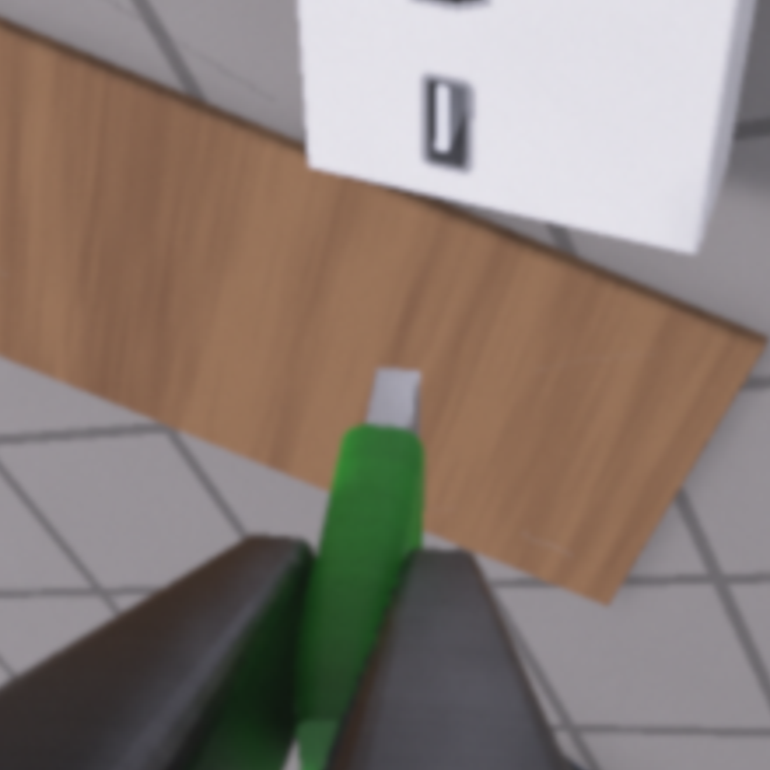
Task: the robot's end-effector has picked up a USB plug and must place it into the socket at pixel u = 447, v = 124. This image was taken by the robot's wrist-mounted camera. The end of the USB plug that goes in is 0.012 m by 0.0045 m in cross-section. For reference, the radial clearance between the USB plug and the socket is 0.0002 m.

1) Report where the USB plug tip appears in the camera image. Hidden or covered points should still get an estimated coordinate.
(399, 413)
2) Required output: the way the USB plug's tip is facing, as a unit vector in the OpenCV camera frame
[0.11, -0.71, 0.69]
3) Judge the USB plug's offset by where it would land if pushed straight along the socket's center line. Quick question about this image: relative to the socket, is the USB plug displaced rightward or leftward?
It's displaced rightward.
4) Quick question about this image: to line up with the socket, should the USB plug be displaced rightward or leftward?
It should be displaced leftward.
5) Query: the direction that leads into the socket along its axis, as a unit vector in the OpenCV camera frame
[0.30, -0.78, 0.55]
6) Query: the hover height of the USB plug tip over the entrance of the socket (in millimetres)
44 mm
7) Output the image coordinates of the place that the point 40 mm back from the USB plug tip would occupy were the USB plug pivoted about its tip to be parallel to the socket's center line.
(262, 723)
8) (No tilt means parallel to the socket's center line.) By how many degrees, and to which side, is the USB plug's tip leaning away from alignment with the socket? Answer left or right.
8 degrees, left
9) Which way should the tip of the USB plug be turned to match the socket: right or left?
Right
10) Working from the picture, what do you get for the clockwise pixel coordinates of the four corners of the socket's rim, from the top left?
(427, 77), (468, 86), (466, 169), (427, 160)
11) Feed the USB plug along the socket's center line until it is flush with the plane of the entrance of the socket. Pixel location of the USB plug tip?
(517, 145)
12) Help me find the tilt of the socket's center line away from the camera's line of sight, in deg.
43 deg
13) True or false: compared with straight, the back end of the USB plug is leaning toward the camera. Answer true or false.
true
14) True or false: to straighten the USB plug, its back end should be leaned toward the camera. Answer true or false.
false
